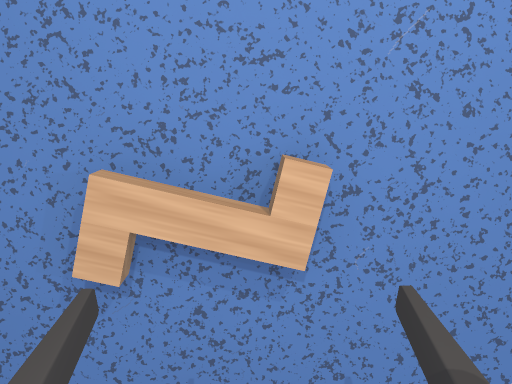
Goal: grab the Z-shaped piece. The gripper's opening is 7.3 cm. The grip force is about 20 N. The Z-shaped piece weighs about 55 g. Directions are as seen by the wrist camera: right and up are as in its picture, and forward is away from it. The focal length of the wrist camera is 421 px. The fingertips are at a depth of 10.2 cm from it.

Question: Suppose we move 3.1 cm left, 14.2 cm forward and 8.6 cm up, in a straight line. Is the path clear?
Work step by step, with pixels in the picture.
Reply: Path of the gripper's tip: (248, 298) to (198, 89)
Height above the table: 13.9 cm to -1.7 cm
After 14.9 cm, a finger hits the table at (130, 106).
Answer: No.

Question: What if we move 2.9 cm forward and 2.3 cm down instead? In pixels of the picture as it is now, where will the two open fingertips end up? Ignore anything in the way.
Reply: (132, 348) and (366, 345)

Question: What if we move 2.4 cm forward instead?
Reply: (126, 279) and (370, 277)

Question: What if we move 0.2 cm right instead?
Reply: (107, 299) and (407, 296)

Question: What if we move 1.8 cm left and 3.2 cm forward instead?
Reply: (78, 274) and (308, 271)
